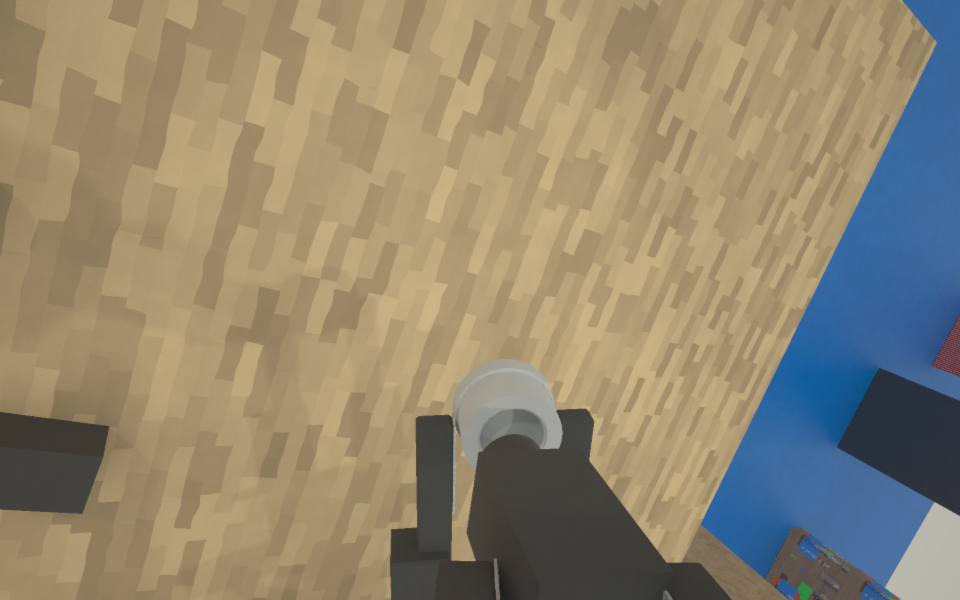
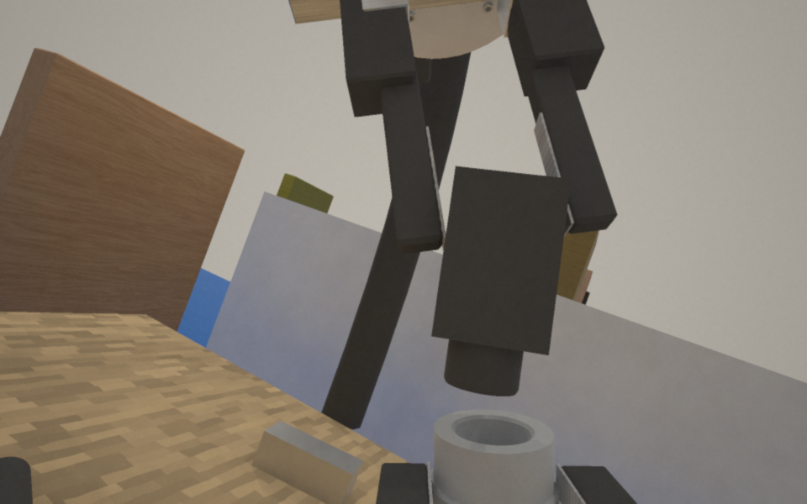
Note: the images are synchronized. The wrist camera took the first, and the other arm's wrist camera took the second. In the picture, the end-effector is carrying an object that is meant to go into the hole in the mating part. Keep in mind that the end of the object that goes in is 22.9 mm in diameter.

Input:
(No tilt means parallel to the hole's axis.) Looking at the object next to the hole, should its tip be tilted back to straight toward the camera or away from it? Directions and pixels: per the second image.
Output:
Its tip should be tilted back away from the camera.
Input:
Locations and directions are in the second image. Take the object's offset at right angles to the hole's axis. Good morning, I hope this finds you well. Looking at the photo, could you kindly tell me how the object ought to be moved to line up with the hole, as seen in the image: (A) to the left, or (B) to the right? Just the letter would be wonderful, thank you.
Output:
B
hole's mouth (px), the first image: (512, 438)
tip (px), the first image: (508, 462)
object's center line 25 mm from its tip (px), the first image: (535, 513)
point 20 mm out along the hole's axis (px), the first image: (524, 476)
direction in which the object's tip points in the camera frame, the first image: [-0.26, -0.32, 0.91]
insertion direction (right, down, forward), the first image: [-0.13, -0.37, 0.92]
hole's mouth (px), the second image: (492, 428)
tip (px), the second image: (480, 386)
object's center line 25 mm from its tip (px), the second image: (491, 305)
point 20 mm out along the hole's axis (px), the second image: (492, 363)
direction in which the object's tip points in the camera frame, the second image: [-0.14, 0.99, -0.06]
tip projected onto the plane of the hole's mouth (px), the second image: (479, 428)
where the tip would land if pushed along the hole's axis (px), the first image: (502, 439)
